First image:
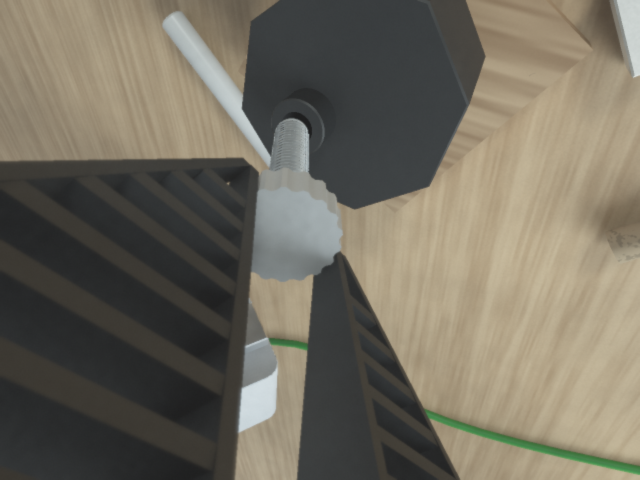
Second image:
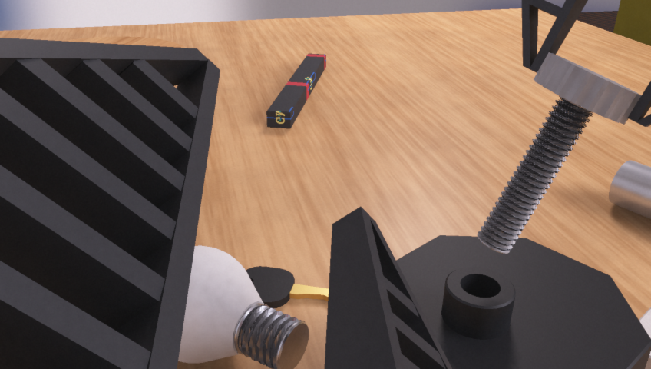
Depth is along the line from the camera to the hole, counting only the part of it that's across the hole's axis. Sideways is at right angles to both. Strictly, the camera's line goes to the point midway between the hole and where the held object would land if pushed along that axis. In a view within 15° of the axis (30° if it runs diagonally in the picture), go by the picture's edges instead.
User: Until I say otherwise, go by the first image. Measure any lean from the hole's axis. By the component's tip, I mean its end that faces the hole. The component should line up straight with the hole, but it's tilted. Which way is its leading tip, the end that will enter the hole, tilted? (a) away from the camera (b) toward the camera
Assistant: a
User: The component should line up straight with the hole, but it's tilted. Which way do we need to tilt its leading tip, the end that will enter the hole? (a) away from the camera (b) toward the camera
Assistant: b
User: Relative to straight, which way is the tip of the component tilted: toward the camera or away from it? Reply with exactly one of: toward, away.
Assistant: away
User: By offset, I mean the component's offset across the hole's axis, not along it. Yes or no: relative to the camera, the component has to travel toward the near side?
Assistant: No
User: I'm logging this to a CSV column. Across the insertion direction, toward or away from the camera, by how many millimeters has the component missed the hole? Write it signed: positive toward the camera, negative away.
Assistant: 3.8
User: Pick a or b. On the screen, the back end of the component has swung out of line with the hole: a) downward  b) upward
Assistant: a
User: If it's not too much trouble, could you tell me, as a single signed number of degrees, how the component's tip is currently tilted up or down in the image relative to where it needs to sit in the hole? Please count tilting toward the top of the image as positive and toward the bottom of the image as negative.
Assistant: +16°
